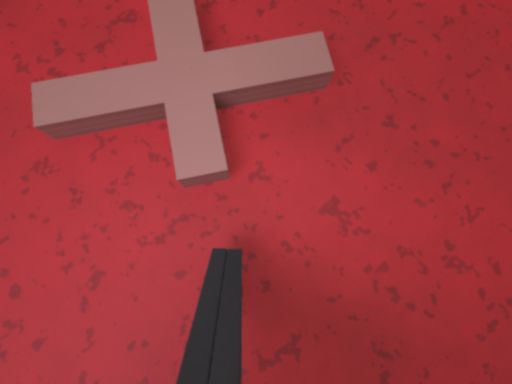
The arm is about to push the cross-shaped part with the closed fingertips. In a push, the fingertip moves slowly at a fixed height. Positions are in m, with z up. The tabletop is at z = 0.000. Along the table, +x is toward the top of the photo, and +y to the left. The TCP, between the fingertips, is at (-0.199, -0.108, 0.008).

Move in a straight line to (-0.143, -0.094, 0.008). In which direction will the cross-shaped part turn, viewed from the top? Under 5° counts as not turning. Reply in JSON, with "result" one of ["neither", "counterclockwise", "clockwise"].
{"result": "neither"}
